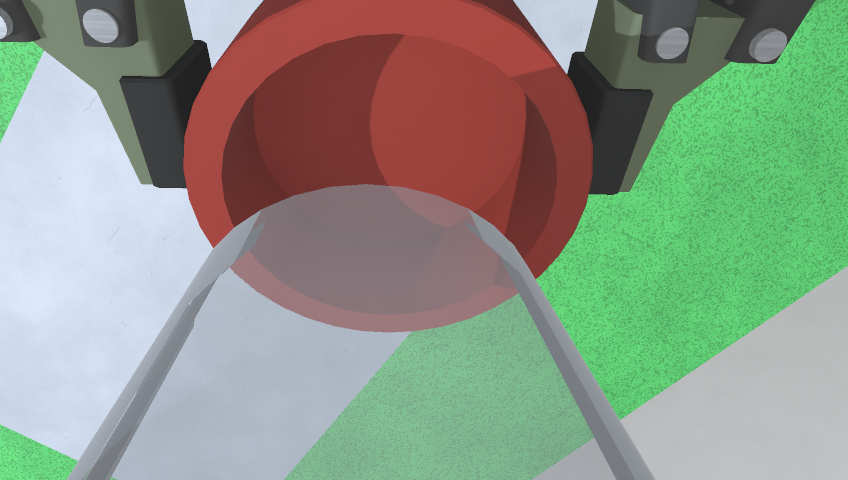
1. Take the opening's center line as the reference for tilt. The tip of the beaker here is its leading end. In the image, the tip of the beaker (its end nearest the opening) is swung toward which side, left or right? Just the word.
left

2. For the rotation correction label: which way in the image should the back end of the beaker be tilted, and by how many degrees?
Left, 2°

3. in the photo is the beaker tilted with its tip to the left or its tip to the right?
left

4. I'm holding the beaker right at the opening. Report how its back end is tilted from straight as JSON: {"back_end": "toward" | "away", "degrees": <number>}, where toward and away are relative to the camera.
{"back_end": "toward", "degrees": 6}

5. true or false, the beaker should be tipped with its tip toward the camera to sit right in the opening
true

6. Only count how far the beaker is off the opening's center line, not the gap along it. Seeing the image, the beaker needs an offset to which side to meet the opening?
The right

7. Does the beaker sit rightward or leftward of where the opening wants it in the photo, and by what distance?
Leftward, 3.1 mm

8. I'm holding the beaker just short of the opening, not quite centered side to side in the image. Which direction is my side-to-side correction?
Rightward.

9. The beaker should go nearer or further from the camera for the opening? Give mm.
Nearer, 1.0 mm.

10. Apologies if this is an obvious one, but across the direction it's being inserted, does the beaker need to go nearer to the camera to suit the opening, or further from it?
nearer
